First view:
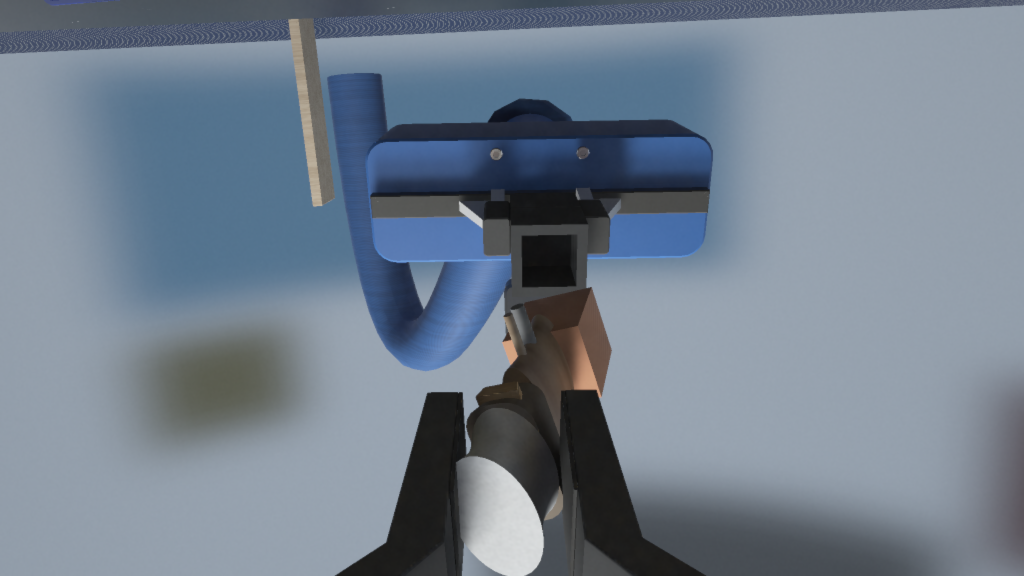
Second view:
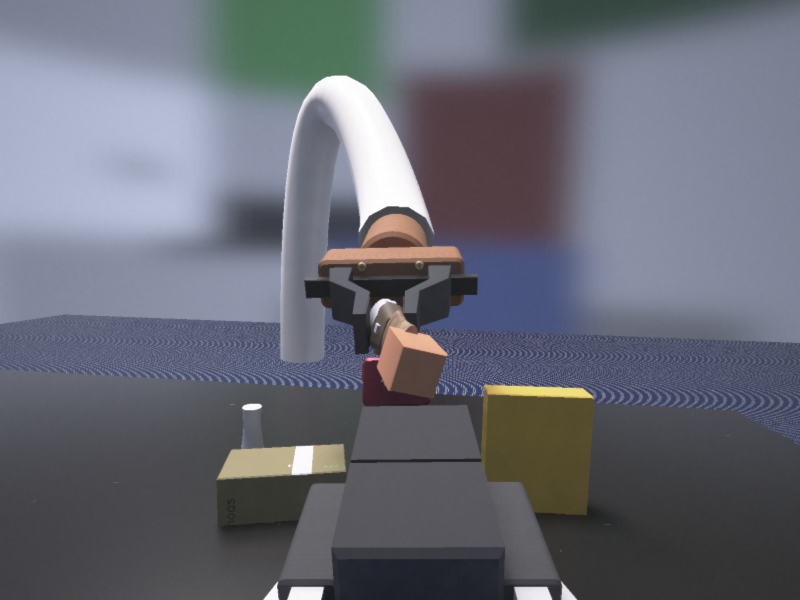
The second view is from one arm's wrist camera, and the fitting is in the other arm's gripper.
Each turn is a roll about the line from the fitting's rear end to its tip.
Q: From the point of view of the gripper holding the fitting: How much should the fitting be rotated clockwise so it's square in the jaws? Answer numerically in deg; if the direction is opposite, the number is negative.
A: 19
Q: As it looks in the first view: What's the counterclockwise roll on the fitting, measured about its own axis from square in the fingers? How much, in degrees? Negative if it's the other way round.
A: 19
